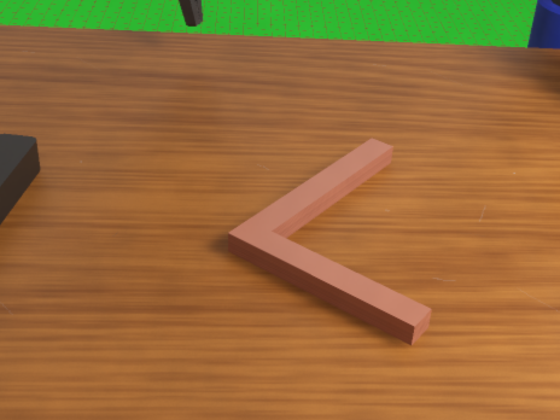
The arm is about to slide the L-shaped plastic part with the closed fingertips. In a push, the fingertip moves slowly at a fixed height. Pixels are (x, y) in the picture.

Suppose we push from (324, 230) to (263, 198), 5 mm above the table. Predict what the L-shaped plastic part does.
It slides along with almost no turn.
